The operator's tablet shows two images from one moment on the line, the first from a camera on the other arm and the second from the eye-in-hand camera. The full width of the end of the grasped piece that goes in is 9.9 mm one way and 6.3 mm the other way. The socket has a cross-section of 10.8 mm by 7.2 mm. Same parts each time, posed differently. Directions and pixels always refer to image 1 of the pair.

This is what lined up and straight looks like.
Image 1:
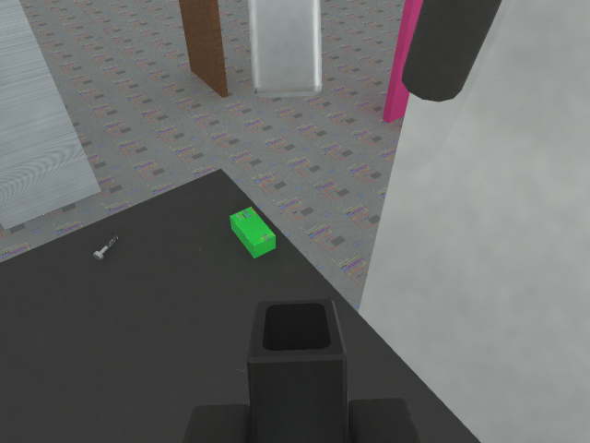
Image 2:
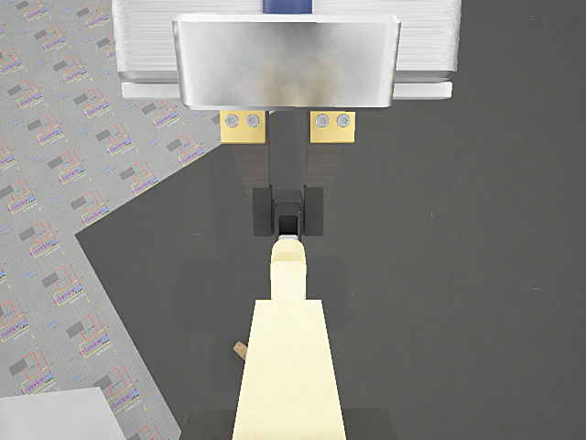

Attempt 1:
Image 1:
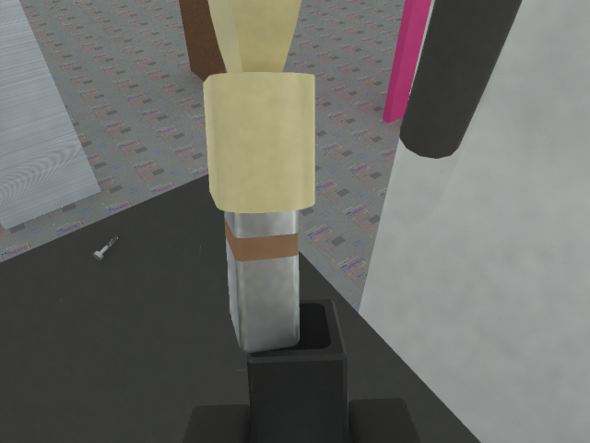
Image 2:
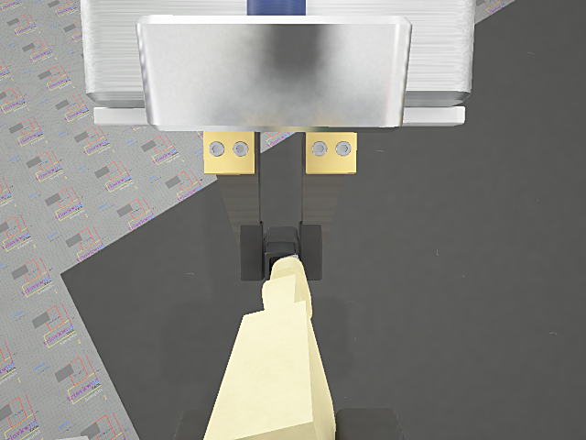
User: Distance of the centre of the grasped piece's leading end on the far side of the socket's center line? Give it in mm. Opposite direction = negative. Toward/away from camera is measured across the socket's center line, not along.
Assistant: -0.8
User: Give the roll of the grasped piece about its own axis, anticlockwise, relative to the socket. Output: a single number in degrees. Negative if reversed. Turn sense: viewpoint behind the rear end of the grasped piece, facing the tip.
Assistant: 14
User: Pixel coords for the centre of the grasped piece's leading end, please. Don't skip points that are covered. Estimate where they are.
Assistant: [262, 327]
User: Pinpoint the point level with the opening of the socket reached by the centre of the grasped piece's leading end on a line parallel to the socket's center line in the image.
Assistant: [262, 329]
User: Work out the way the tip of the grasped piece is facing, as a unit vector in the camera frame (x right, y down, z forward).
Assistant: [0.01, 0.97, 0.23]

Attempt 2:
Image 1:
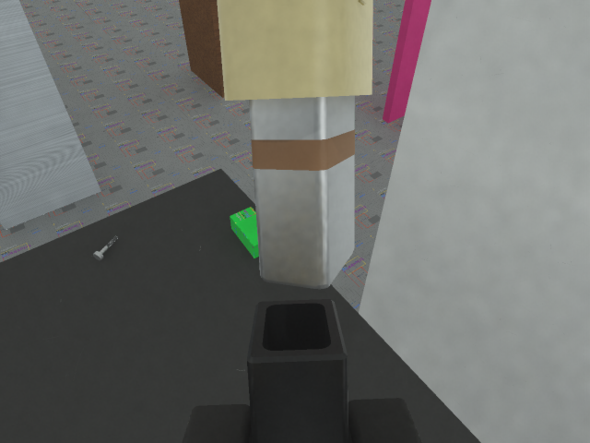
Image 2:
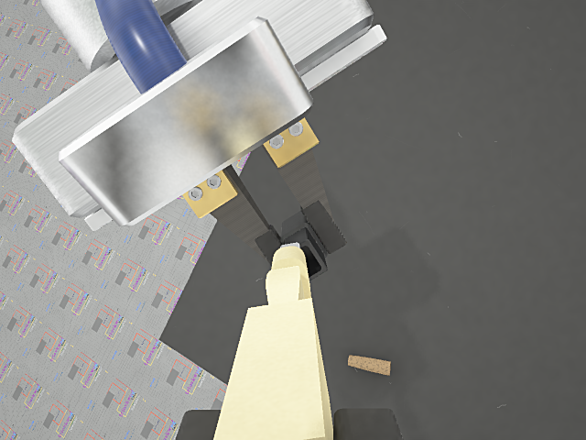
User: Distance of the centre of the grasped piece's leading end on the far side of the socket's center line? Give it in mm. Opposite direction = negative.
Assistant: -6.8
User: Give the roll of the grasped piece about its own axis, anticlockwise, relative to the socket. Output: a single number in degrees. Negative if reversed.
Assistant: -22
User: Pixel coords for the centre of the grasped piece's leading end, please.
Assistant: [310, 264]
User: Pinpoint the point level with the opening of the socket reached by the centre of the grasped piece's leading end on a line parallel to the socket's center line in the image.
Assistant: [313, 357]
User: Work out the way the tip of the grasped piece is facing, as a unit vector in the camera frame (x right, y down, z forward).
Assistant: [0.04, 0.96, 0.27]
